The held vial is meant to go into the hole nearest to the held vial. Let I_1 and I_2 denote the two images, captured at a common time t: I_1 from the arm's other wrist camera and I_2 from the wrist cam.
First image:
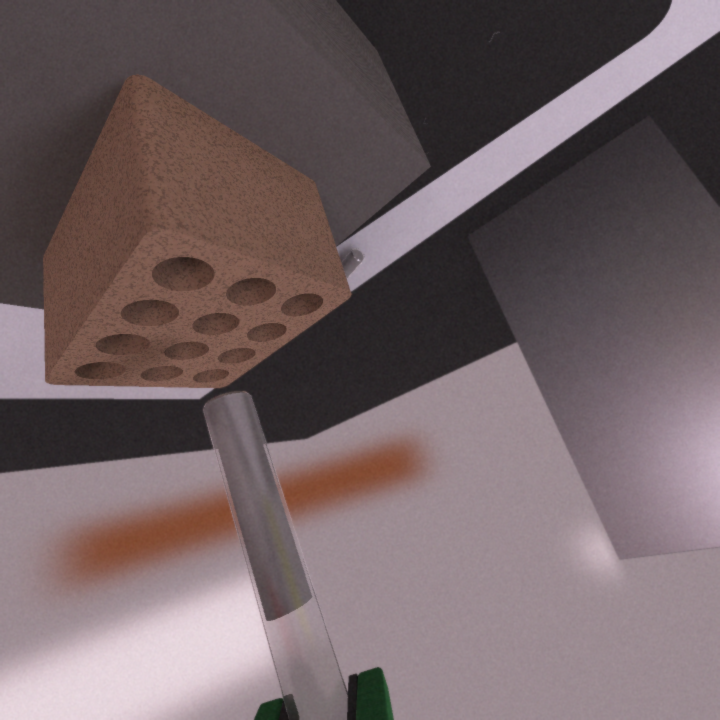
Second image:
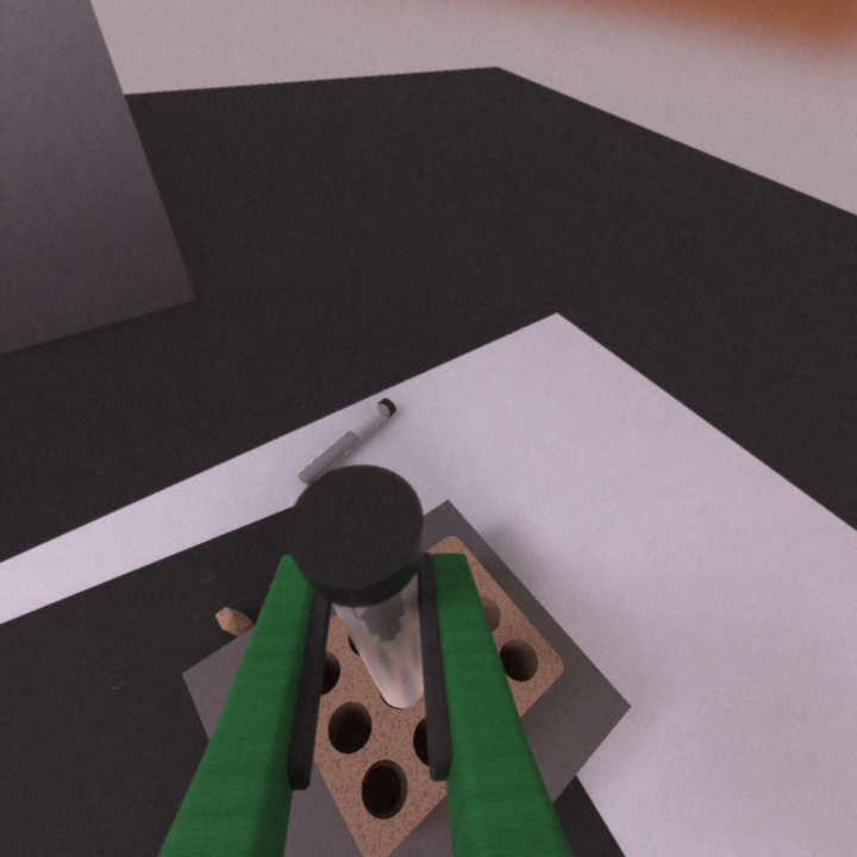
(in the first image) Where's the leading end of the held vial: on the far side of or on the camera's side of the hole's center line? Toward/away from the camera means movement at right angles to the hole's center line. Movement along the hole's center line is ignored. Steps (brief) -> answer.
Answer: Leading end at [226, 400], hole at [216, 324]
Gap along the axis ≈ 28.6 mm
Pushed straight in, it lands at [212, 319]
Its miss has a component of 5.3 px towards the camera
Scale that way ≈ 1.45 px/mm
Offset = 5.3 / 1.45 = 3.7 mm
=> Camera's side
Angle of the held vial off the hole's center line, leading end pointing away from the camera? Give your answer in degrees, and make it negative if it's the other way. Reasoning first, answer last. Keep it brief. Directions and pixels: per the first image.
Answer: If it were straight, the held vial would be seen about 72° from end-on
It's seen about 70° from end-on
Its back end leans 72 - 70 = 2° towards the camera, so its leading end points away from the camera
=> 2
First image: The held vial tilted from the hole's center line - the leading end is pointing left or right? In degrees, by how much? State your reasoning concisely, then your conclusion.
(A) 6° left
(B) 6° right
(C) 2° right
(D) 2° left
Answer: Leading end at [226, 400]
50 mm back along its center line: [278, 570]
If it were straight, that would be at [258, 577]
The difference has a component of 20.5 px right
At about 4.04 px/mm, that's 20.5 / 4.04 = 5.1 mm
Its back end leans asin(5.1 / 50) = 6° that way, so its leading end points left
=> A
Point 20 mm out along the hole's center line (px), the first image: [226, 378]
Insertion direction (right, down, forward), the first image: [-0.28, -0.90, 0.32]
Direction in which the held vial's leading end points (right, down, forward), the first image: [-0.39, -0.87, 0.31]
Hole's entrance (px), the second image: [399, 685]
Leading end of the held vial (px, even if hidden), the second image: [402, 681]
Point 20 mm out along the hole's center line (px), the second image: [402, 673]
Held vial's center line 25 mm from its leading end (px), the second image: [397, 664]
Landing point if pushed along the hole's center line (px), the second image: [398, 696]
